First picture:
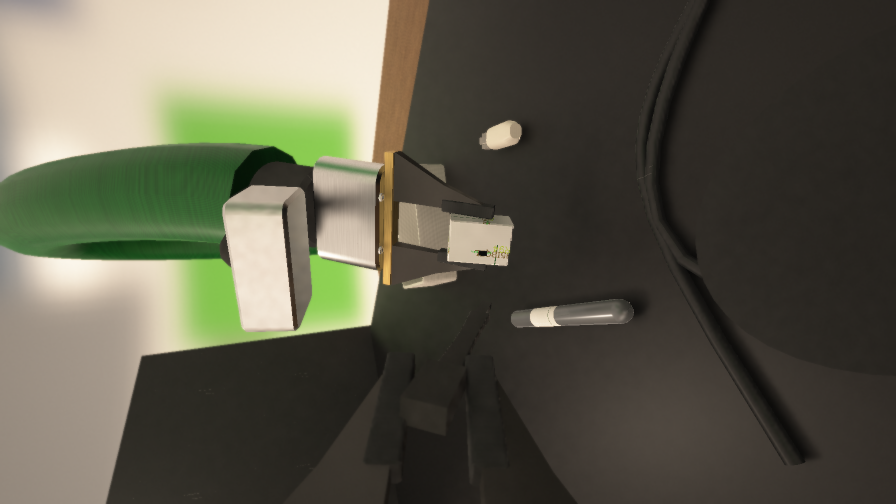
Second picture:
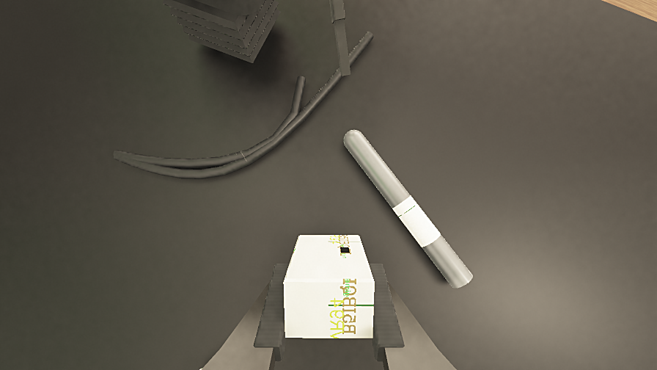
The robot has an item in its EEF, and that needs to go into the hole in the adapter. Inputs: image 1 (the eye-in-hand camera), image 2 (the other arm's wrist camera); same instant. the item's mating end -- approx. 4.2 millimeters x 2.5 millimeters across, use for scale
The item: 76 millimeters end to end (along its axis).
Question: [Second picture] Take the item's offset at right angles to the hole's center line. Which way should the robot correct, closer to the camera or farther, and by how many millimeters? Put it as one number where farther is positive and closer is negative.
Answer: +3.5 mm
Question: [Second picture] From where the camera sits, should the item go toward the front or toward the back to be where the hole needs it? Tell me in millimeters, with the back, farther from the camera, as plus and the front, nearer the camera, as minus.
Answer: +3.5 mm
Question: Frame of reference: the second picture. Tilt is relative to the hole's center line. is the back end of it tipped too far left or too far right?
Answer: left
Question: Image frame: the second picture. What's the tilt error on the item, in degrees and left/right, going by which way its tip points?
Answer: 9° right
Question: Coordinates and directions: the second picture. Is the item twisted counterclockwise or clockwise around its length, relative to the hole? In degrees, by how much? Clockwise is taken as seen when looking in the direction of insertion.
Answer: Unclear from this view: somewhere between 13 deg clockwise and 19 deg counterclockwise. A closer look or another angle would help.
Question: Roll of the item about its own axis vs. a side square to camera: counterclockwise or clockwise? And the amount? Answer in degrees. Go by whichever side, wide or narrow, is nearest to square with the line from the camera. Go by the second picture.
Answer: Unclear from this view: somewhere between 1 deg counterclockwise and 34 deg counterclockwise. A closer look or another angle would help.
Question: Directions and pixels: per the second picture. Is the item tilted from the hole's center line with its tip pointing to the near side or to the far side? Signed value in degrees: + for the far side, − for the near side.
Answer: 18
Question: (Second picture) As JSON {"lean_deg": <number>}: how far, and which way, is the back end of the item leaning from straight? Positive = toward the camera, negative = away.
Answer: {"lean_deg": 18}
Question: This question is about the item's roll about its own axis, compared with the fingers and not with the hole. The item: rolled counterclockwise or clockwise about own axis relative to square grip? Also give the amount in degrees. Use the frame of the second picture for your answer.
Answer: Hard to tell from this view: probably between 12 deg clockwise and 20 deg counterclockwise. I'd look again from closer, or from another side.
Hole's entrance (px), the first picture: (482, 253)
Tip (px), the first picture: (486, 304)
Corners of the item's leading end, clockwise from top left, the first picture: (481, 300), (491, 302), (491, 307), (481, 305)
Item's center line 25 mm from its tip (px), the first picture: (473, 326)
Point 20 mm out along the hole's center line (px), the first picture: (486, 268)
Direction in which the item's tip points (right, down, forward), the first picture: [0.29, -0.18, 0.94]
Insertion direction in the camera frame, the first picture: [0.01, -0.38, 0.92]
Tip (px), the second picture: (345, 74)
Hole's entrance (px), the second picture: (344, 249)
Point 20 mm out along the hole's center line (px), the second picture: (345, 193)
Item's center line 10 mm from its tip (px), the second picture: (340, 37)
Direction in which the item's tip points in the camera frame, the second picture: [0.17, 0.88, 0.44]
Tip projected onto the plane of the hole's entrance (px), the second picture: (343, 254)
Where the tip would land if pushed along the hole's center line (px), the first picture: (476, 252)
